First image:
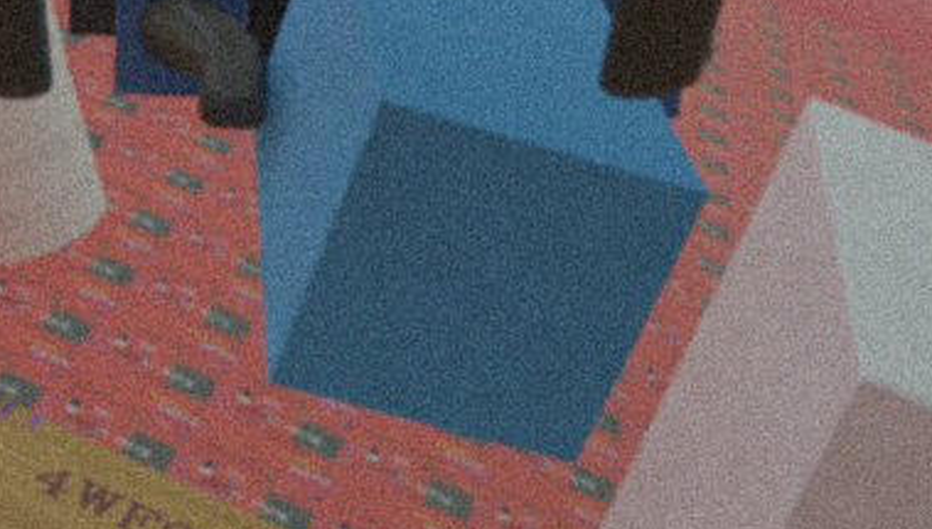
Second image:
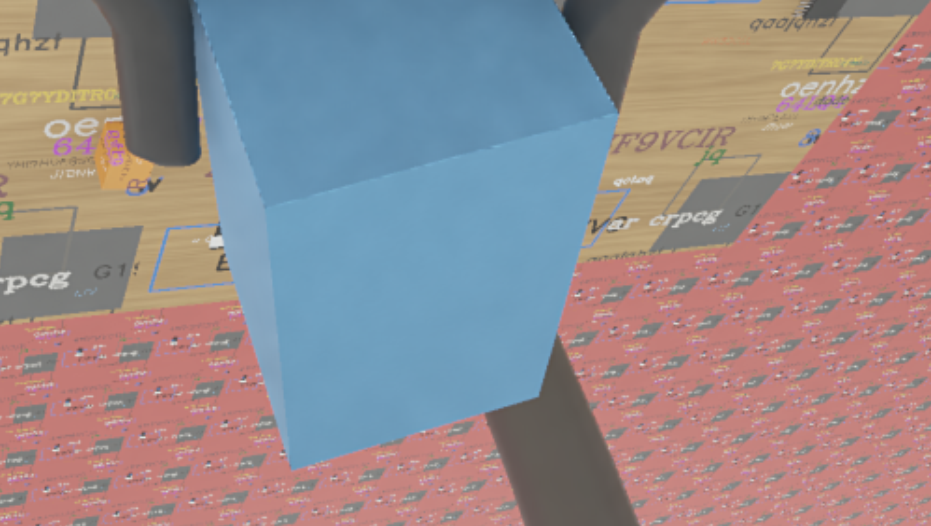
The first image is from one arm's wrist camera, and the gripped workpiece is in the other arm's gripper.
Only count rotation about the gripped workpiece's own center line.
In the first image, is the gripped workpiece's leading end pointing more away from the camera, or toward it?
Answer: toward
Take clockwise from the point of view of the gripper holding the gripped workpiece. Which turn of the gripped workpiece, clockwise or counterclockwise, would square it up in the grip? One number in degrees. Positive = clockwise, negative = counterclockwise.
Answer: +16
